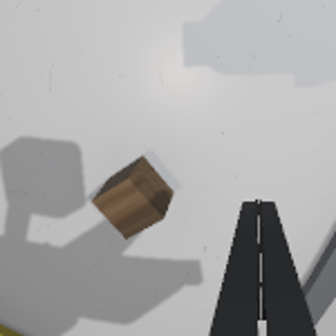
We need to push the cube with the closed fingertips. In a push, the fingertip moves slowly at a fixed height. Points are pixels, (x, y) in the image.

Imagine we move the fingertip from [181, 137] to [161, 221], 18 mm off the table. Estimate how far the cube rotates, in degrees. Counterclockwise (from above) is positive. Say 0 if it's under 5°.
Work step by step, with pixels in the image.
In the image, it goes mostly down.
The center of mass is at [134, 197]. Projected to the push's height, it's at [131, 202].
The push's line passes right of the center of mass.
Pushing down, right of the center of mass, turns it clockwise.
Answer: -33
